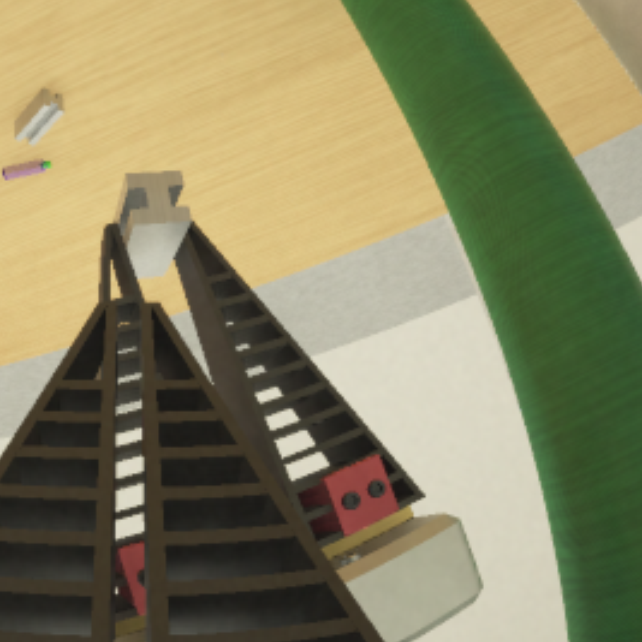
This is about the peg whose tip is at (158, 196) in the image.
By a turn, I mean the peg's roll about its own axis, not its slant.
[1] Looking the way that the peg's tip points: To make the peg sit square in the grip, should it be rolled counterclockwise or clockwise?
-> clockwise
